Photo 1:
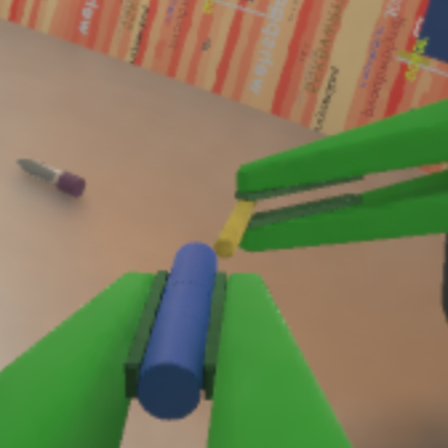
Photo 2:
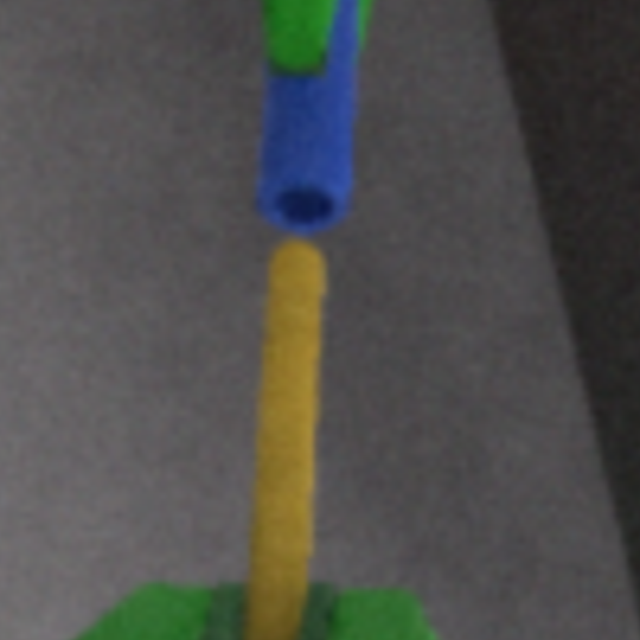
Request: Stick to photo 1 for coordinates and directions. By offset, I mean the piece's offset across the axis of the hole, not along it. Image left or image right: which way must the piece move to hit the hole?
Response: Image left
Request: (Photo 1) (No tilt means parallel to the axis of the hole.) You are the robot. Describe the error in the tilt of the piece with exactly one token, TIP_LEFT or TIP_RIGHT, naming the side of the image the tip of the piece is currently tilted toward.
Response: TIP_LEFT
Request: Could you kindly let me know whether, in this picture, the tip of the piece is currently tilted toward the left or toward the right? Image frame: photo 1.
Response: The tip is tilted toward the left.
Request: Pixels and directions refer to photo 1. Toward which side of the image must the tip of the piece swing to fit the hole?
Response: Right
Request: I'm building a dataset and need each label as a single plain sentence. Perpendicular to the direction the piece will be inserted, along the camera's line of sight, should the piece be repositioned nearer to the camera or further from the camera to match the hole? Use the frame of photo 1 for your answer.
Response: It should be repositioned further from the camera.
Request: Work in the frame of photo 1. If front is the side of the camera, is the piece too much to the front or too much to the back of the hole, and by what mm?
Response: Too much to the front, 0.9 mm.
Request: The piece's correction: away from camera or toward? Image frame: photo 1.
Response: Away from the camera.
